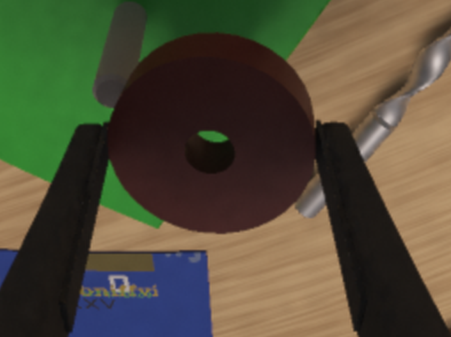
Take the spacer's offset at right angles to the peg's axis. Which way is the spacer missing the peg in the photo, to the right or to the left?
It's missing it to the right.
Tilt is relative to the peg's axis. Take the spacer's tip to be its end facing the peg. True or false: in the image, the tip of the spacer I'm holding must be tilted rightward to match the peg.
False
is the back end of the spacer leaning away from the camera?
no
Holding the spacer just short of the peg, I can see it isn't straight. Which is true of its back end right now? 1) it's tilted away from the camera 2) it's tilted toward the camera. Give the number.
2
